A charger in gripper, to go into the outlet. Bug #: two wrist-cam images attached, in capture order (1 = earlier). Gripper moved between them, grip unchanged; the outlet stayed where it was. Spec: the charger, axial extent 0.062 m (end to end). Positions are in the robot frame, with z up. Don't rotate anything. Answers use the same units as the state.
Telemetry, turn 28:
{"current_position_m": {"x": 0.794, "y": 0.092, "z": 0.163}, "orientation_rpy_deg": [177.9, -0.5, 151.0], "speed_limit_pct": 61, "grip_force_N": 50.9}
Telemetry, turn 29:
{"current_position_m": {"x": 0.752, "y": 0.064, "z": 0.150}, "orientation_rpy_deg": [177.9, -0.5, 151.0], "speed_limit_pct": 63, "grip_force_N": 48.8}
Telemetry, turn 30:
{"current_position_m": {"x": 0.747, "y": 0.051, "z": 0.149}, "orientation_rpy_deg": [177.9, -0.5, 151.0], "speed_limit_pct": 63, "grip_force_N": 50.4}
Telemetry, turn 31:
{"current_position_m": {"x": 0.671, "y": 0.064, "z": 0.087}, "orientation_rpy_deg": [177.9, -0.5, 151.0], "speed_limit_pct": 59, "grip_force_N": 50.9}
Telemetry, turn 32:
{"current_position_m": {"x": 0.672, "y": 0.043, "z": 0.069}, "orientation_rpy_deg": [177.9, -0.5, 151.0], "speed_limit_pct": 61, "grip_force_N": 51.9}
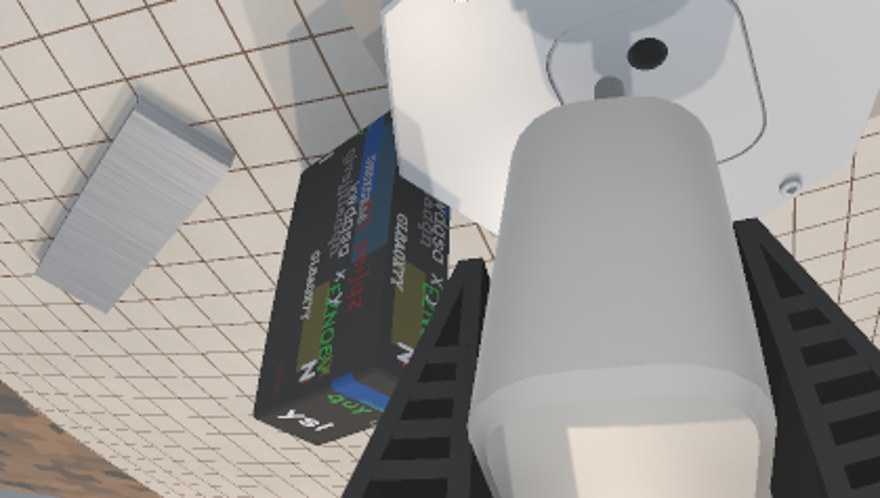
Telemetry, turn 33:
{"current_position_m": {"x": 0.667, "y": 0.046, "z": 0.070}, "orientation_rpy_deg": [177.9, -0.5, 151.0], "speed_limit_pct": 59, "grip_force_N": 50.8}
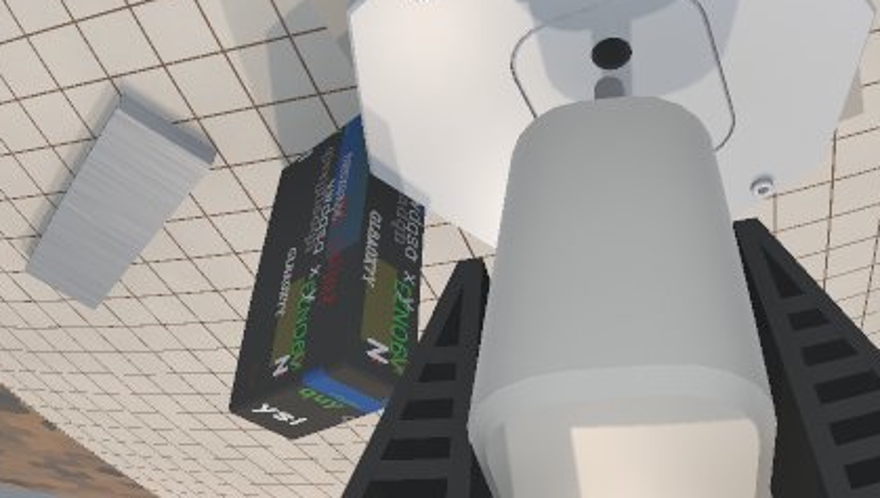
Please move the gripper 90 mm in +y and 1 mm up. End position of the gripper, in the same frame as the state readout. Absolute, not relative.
{"x": 0.667, "y": 0.136, "z": 0.071}
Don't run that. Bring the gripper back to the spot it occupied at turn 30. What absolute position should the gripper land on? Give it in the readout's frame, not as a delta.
{"x": 0.747, "y": 0.051, "z": 0.149}
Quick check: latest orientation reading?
[177.9, -0.5, 151.0]
